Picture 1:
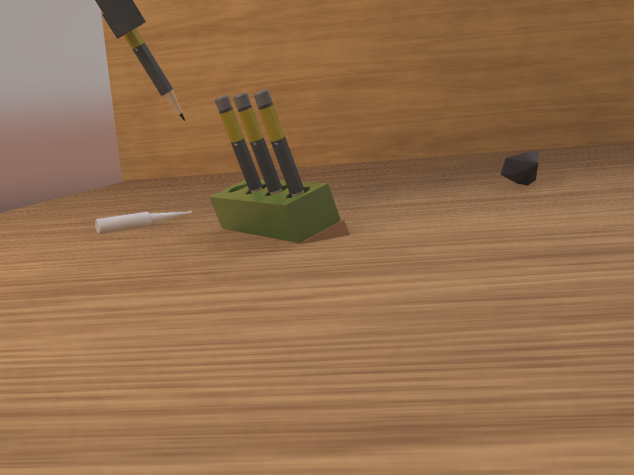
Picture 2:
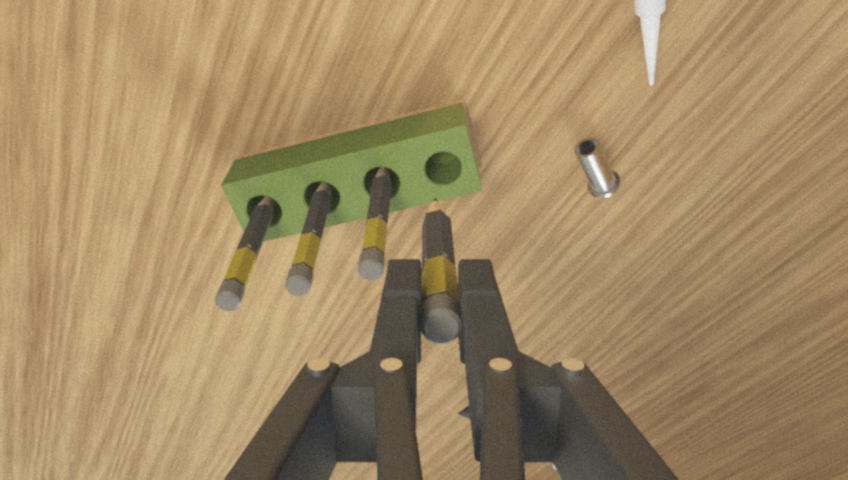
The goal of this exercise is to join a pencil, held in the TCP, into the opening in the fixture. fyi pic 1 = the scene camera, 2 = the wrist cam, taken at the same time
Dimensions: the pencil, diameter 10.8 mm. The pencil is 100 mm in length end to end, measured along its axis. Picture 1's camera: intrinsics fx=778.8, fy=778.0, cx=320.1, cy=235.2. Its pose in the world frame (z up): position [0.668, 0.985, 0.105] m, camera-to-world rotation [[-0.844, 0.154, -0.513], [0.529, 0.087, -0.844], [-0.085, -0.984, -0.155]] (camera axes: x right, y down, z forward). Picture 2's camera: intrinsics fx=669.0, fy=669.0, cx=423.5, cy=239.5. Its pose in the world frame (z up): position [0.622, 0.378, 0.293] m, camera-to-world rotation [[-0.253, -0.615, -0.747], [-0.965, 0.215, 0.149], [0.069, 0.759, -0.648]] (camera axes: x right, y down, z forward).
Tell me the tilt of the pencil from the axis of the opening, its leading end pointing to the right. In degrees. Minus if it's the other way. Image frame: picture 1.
10.1

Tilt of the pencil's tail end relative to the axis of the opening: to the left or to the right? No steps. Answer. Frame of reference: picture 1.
left

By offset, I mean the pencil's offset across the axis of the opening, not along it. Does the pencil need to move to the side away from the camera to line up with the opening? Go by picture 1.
Yes

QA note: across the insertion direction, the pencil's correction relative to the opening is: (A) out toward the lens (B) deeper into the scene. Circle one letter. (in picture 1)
B

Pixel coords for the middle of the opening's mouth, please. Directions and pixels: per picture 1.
(238, 187)

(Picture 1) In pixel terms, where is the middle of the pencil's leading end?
(184, 120)

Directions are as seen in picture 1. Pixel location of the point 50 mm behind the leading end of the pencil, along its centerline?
(149, 63)

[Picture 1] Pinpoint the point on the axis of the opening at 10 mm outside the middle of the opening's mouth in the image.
(233, 176)

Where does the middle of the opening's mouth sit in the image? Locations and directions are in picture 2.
(443, 169)

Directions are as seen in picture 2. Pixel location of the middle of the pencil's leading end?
(435, 199)

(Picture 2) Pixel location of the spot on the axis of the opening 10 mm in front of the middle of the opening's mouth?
(443, 178)

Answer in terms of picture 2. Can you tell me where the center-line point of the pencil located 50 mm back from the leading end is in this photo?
(437, 250)

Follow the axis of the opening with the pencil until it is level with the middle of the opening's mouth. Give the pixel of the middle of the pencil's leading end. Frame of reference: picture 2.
(434, 130)

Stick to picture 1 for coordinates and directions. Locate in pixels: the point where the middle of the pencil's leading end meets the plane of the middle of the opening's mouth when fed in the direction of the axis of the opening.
(215, 198)

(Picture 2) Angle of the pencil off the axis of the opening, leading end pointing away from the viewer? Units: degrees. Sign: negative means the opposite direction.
10.1

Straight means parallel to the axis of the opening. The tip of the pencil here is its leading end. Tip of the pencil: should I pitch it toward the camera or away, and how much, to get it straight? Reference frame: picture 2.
Toward, 10.1°

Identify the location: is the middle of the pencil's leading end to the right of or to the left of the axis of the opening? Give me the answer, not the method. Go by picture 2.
left
